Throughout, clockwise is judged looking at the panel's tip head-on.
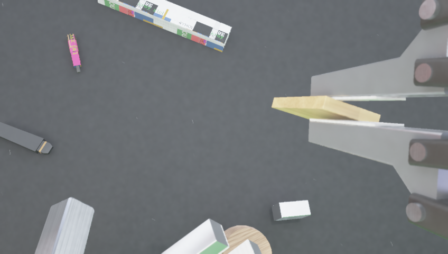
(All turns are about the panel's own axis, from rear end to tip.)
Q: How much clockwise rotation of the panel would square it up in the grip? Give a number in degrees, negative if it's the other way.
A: 14.3
